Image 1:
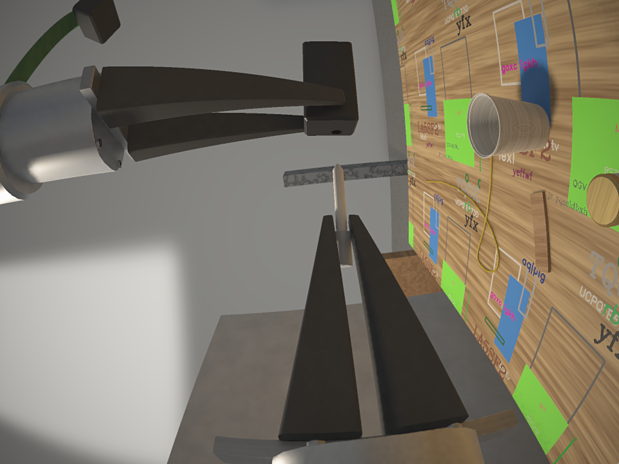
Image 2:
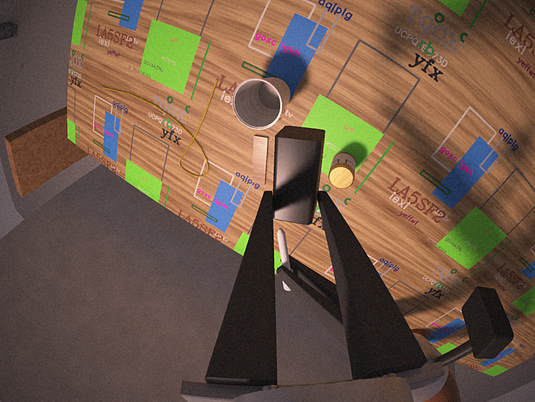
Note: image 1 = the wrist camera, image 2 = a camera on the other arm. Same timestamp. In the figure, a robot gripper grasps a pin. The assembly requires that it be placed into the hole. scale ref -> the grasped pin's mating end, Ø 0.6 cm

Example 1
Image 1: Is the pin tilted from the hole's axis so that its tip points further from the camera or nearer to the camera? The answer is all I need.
Further
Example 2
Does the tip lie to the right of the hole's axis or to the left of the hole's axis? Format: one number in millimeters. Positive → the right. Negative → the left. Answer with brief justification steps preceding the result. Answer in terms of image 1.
Tip at (337, 164), hole at (336, 132)
Gap along the axis ≈ 18.8 mm
Pushed straight in, it lands at (336, 134)
Its miss has a component of 0.9 px to the left
Scale that way ≈ 1.7 px/mm
Offset = 0.9 / 1.7 = 0.5 mm
=> -0.5
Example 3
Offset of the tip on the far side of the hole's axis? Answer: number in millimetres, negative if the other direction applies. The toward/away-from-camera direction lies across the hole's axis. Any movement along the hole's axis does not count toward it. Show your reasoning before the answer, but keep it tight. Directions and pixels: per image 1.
Image 1: tip at (337, 164), hole at (336, 132)
Image 2: tip at (280, 228), hole at (288, 207)
Let g be the gap along the axis, d the offset away from image 1's camera, and s the offset to the right in image 1
s ≈ -0.5 mm
In image 1 it looks 19.1 mm out along the axis: 0.93 g + 0.37 d = 19.1
In image 2 it looks -4.3 mm across the axis (right is positive): -0.96 d + 0.27 s = -4.3
Solving: g = 18.8 mm, d = 4.3 mm
=> 4.3
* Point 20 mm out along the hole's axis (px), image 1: (338, 164)
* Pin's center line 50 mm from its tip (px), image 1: (342, 249)
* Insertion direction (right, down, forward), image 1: [-0.02, -1.00, 0.06]
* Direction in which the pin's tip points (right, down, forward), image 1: [-0.03, -0.97, 0.25]
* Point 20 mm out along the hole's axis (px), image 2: (286, 231)
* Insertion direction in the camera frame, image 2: [0.03, -0.87, -0.49]
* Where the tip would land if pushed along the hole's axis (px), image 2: (281, 206)
